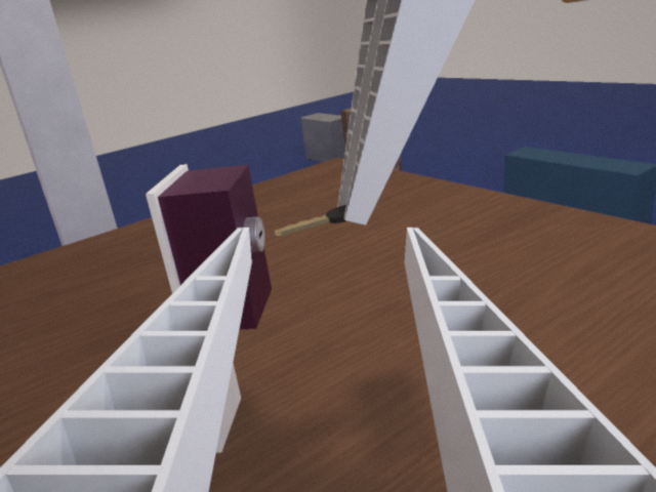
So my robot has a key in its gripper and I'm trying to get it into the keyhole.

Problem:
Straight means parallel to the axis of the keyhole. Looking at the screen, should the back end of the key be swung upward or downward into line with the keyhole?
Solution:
downward

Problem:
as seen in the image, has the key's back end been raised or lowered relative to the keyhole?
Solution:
it's been raised.

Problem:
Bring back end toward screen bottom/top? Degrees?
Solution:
Toward screen bottom, 11°

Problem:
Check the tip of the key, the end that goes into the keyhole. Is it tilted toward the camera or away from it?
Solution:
Toward the camera
